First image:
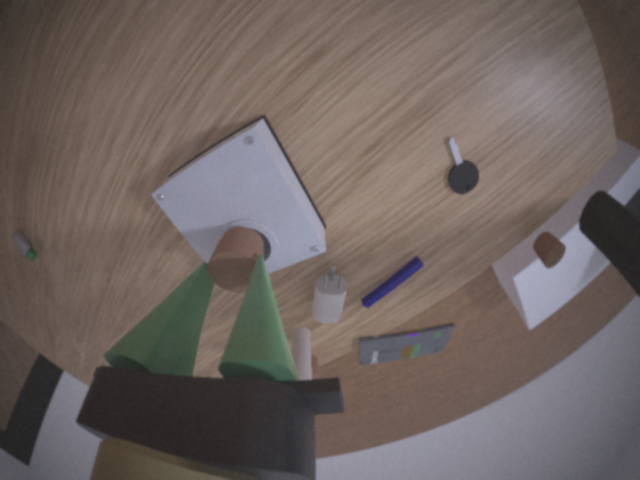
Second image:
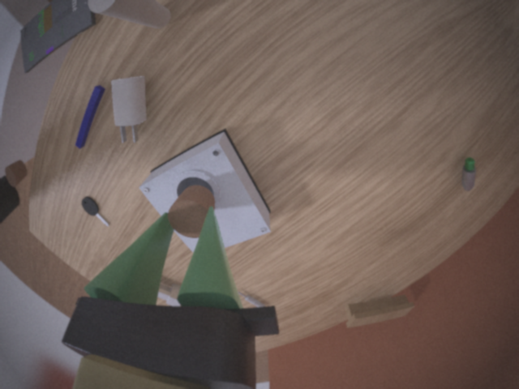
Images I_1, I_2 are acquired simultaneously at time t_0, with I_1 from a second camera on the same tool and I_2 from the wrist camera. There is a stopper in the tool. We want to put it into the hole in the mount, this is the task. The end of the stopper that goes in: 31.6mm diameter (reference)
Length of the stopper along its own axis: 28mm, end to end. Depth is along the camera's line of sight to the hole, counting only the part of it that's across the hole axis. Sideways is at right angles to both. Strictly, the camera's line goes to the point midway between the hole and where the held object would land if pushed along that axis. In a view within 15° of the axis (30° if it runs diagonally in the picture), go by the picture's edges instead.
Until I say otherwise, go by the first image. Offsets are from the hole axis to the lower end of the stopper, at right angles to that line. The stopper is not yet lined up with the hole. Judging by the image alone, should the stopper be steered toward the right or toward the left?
Toward the right
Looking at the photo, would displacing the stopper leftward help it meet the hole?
No
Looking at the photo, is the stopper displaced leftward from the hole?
Yes
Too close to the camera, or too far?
Too close.
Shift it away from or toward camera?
Away
